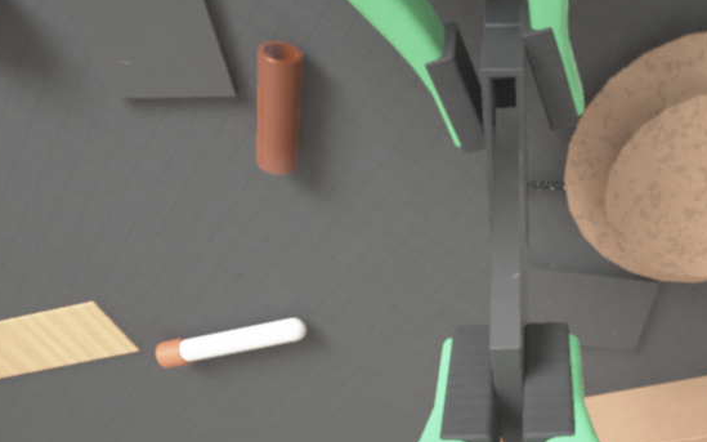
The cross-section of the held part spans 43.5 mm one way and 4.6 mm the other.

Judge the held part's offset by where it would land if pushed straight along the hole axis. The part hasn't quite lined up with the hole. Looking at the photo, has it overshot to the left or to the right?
It has overshot to the right.
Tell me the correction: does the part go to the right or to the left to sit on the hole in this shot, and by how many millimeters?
To the left, 1.5 millimeters
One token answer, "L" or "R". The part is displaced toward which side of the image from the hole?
R
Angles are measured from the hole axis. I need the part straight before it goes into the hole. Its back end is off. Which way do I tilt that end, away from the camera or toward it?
Toward the camera.
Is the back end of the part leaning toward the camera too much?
No
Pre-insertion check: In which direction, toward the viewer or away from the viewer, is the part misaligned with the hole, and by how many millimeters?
Toward the viewer, 4.6 mm
